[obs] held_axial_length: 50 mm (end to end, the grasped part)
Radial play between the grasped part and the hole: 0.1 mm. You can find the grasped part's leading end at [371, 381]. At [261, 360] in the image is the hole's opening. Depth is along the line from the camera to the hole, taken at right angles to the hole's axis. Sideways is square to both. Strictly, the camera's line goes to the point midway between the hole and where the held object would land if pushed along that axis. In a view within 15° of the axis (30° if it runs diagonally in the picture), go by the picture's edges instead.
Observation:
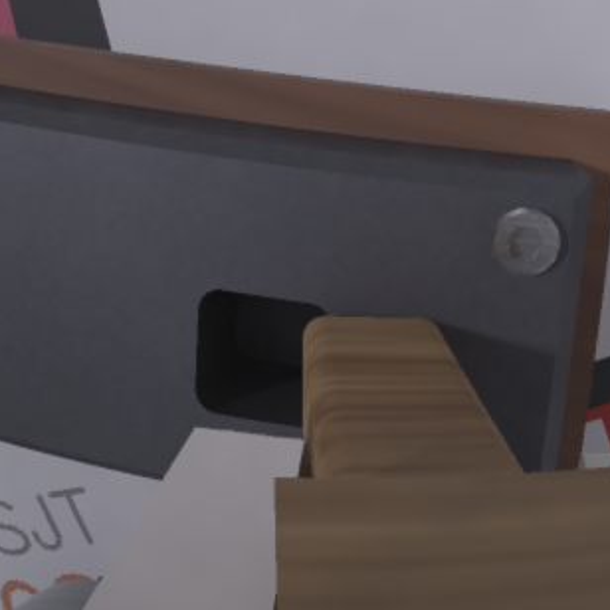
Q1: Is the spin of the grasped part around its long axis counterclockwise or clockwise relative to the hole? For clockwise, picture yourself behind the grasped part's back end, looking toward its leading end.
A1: counterclockwise
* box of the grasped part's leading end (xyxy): [302, 315, 441, 441]
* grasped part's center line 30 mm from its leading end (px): [427, 563]
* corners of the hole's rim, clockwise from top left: [199, 285], [333, 306], [324, 431], [194, 409]
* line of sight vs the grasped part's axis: 21 deg
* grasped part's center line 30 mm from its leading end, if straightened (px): [320, 564]
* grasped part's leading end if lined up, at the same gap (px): [258, 365]
